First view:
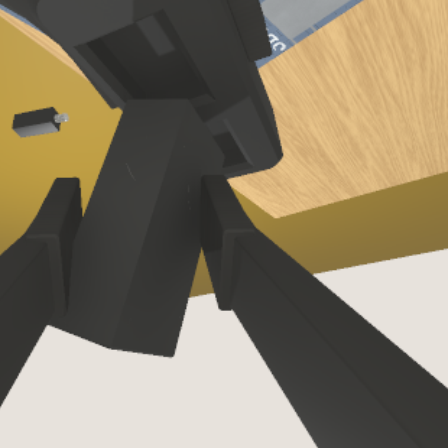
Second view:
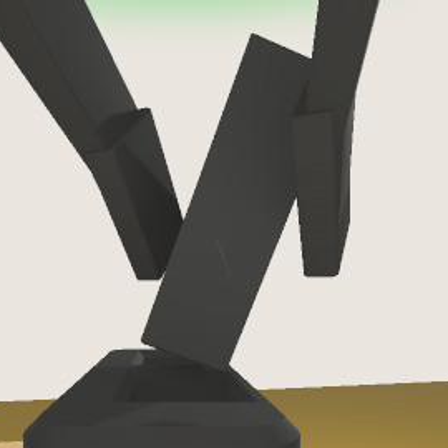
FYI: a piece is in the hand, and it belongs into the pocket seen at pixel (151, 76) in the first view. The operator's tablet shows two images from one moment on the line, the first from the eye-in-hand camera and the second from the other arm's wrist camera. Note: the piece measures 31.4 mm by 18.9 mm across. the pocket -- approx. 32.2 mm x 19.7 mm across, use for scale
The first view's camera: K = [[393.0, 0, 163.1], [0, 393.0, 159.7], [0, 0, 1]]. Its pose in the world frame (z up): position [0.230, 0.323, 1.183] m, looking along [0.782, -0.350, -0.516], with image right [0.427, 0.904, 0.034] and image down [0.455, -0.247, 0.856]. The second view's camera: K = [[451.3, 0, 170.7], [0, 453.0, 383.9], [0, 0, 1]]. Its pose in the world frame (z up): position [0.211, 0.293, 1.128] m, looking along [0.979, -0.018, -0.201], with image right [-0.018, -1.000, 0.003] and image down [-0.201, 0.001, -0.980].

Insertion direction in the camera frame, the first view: [-0.04, -0.87, 0.49]
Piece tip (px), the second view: [180, 349]
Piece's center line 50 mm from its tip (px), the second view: [260, 137]
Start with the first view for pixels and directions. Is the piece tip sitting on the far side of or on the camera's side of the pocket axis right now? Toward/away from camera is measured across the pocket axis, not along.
Far side
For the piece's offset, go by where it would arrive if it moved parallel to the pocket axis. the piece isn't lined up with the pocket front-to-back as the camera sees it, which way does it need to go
forward, toward the camera
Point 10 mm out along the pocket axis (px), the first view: [153, 106]
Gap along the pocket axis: 4.8 mm
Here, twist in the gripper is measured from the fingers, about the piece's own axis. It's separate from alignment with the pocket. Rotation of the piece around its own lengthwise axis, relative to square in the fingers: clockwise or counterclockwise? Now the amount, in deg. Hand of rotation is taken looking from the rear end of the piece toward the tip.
Counterclockwise, 29 deg
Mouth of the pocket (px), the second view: [180, 382]
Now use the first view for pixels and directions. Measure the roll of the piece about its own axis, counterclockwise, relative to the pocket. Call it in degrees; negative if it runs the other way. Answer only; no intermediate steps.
0
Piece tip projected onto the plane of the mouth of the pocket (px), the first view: [178, 115]
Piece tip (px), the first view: [179, 128]
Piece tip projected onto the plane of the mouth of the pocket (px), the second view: [179, 369]
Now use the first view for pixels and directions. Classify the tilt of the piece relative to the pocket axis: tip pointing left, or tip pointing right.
Right
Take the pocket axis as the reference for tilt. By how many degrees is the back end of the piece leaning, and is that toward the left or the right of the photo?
19°, toward the left.
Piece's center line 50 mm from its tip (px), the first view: [126, 299]
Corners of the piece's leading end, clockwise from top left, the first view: [130, 99], [187, 98], [223, 153], [173, 150]
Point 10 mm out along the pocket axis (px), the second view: [181, 332]
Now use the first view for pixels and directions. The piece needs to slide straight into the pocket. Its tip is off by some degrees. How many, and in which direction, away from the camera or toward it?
7 degrees, toward the camera.
